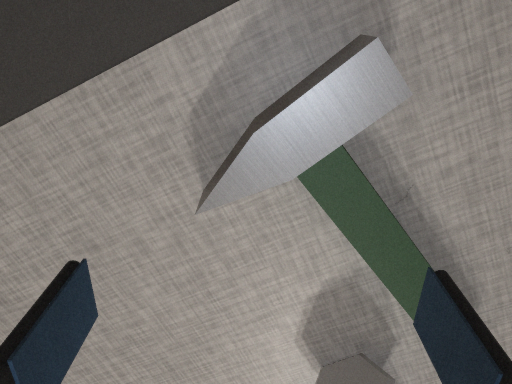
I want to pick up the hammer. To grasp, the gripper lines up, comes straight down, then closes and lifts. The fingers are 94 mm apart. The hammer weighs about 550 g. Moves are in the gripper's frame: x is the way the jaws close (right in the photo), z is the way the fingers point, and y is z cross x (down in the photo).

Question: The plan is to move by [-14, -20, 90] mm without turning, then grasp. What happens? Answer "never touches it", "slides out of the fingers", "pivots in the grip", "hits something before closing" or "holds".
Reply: hits something before closing
